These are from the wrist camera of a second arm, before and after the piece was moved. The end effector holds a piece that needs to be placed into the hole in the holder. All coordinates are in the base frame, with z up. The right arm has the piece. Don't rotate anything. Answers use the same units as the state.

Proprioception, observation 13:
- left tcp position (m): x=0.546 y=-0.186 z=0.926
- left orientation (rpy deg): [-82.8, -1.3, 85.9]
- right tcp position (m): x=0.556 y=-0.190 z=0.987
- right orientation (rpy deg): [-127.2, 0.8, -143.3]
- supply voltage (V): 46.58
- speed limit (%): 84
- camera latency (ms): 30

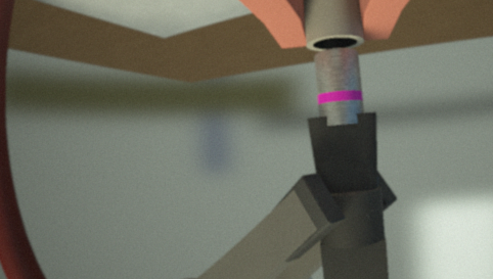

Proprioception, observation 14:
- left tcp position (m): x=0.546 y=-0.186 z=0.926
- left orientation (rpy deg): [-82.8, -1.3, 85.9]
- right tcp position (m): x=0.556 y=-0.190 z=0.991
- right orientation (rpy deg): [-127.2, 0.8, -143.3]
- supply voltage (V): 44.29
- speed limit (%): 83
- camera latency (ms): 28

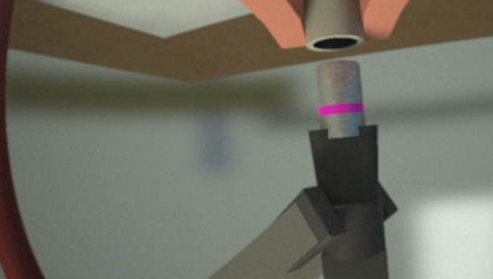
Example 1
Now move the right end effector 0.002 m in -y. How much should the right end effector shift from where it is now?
x=0.000 y=-0.002 z=0.000
